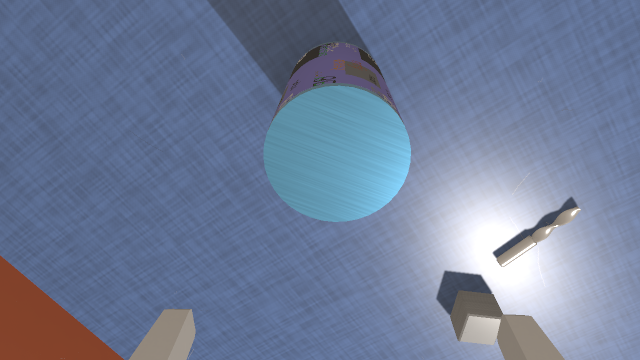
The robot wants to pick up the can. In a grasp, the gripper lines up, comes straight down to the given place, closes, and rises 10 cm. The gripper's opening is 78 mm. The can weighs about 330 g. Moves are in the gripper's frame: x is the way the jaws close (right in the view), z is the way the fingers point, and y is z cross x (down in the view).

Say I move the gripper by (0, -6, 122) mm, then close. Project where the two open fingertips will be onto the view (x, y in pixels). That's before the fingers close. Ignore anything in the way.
(263, 135) and (418, 136)

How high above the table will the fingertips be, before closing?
95 mm

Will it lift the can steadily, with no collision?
Yes.

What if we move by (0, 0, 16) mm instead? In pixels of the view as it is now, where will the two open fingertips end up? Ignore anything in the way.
(210, 279) and (480, 283)

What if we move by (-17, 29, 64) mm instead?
(207, 260) and (393, 263)
